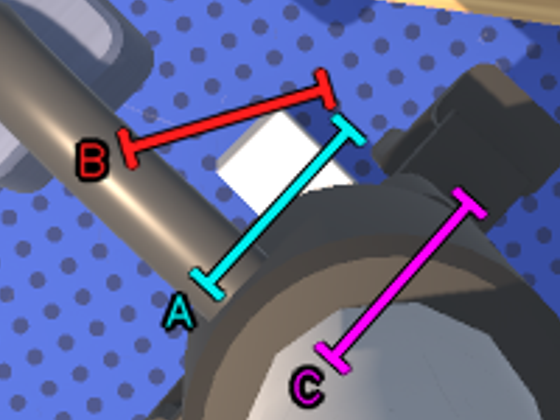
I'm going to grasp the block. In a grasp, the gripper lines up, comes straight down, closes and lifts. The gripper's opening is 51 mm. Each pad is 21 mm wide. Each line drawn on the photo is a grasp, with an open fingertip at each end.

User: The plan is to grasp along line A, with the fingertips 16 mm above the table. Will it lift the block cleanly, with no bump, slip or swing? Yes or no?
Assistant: Yes
